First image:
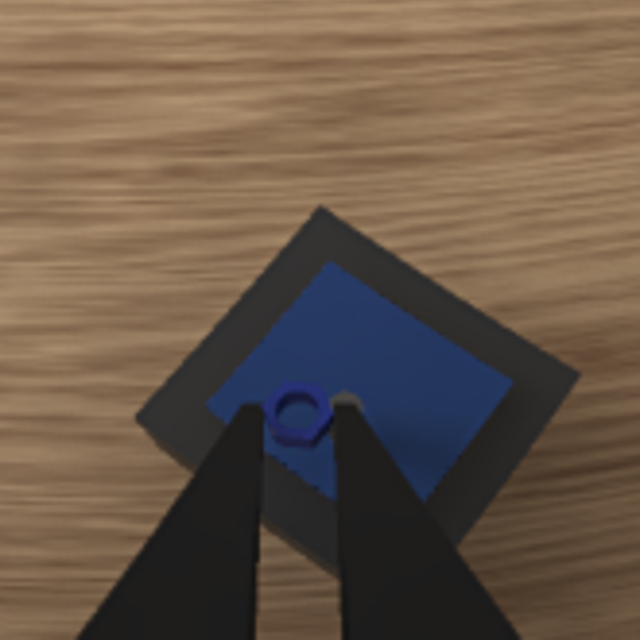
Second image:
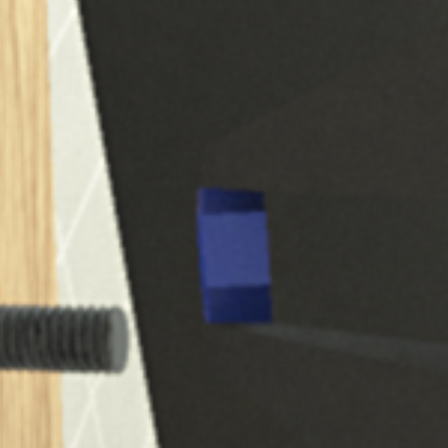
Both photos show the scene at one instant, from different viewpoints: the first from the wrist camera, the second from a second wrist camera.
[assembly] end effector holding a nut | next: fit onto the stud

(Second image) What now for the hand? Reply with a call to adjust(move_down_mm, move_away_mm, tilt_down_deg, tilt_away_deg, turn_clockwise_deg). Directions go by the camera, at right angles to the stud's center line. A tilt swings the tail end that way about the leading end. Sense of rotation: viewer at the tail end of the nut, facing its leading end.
adjust(6.9, 4.1, 3, -11, 0)
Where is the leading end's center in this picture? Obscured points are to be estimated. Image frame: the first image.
[299, 420]
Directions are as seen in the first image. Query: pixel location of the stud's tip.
[345, 407]
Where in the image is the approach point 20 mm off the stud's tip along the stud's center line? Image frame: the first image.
[347, 383]
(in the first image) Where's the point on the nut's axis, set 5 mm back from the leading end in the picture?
[297, 409]
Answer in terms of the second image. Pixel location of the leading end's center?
[202, 256]
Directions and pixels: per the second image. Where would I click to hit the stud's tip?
[121, 340]
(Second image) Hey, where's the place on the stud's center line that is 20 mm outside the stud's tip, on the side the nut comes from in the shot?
[370, 346]
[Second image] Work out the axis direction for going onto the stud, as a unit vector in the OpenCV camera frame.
[-0.90, 0.02, 0.43]
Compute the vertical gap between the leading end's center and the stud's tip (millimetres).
7.7
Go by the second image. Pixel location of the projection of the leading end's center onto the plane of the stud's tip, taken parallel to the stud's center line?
[107, 256]
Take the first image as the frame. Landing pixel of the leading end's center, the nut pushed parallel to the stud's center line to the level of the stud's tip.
[300, 428]
